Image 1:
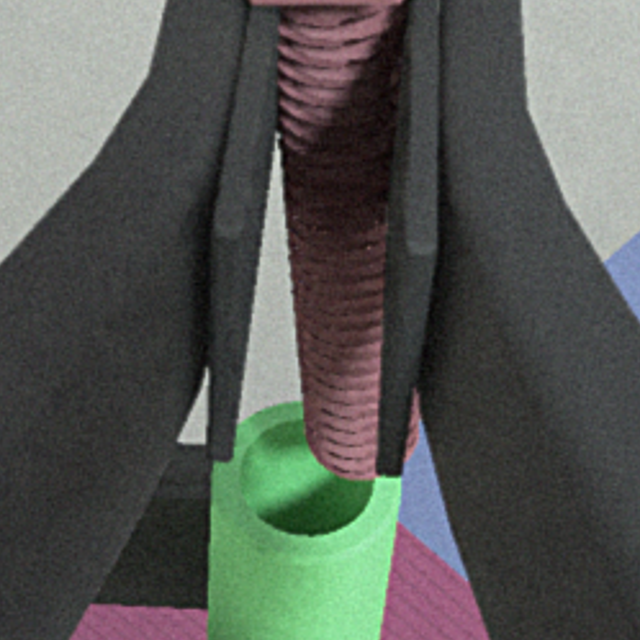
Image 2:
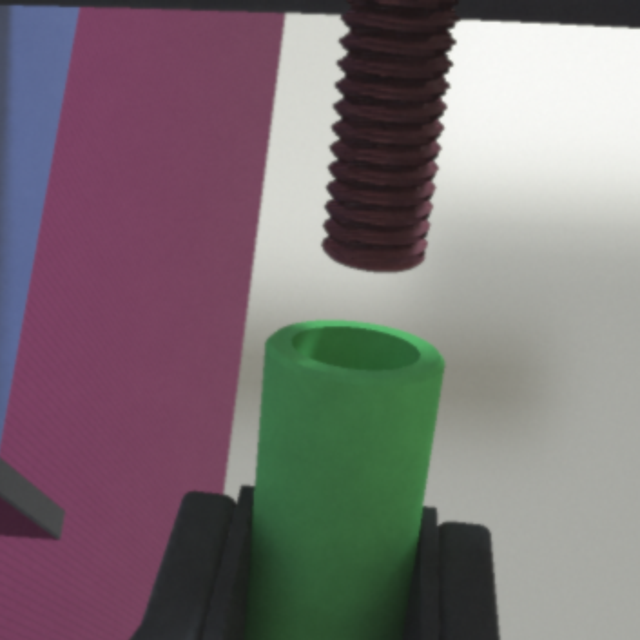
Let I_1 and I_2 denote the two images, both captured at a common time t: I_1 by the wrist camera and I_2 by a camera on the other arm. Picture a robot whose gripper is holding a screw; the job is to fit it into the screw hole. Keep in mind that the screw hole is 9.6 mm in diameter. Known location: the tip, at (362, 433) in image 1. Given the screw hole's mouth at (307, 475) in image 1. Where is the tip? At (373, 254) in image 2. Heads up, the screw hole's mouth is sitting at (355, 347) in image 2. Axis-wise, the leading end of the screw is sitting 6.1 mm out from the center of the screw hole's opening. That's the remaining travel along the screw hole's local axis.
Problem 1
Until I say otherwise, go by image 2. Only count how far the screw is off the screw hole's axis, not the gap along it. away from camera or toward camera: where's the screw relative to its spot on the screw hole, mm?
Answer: away from camera, 3.5 mm
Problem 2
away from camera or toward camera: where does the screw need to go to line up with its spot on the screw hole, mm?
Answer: toward camera, 3.5 mm
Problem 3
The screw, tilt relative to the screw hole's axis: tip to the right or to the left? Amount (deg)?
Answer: 0°
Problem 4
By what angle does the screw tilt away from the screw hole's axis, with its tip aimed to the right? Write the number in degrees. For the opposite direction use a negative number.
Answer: 0
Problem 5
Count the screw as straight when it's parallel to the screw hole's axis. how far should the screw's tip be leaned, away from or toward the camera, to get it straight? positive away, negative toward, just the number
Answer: -7°
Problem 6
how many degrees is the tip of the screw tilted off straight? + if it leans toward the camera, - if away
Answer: -7°
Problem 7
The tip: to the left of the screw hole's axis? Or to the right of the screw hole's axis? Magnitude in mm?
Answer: right, 0.5 mm
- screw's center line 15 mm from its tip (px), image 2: (398, 36)
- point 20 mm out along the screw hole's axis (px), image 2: (389, 54)
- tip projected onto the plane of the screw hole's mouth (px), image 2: (364, 333)
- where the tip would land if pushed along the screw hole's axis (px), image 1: (356, 487)
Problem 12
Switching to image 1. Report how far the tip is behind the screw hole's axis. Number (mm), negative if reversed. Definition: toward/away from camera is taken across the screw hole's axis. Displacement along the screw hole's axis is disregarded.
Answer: -0.5
